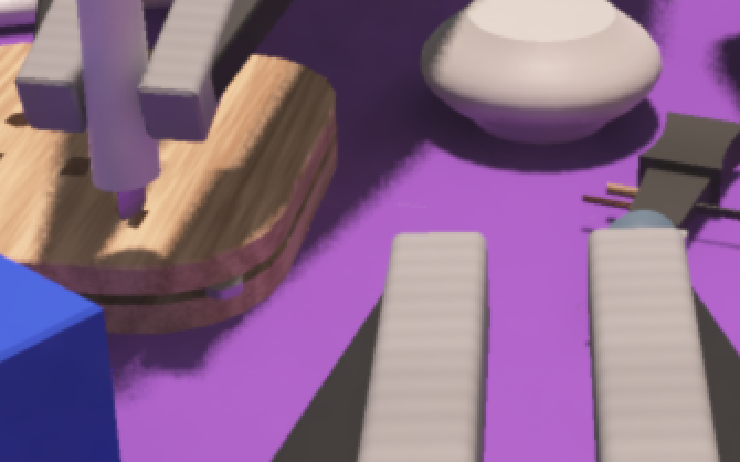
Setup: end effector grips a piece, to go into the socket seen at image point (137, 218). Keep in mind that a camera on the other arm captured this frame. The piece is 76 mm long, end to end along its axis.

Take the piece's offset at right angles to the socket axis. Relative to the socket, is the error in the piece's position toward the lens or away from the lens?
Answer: Toward the lens

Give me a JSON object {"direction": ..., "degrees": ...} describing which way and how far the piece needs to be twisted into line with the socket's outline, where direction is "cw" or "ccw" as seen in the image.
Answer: {"direction": "ccw", "degrees": 28}

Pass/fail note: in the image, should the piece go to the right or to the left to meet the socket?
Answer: To the right

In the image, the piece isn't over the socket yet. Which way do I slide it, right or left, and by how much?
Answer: Right, 0.8 mm

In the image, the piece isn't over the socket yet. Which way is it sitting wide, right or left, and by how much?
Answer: Left, 0.8 mm
